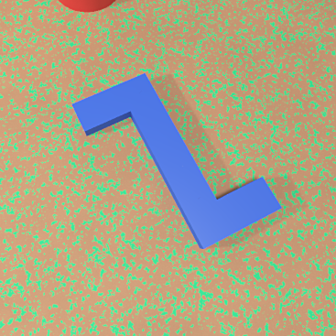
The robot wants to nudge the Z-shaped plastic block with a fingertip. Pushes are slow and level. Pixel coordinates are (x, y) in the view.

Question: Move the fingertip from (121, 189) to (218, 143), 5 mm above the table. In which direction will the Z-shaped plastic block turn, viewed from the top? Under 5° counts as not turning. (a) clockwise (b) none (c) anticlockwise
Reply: c
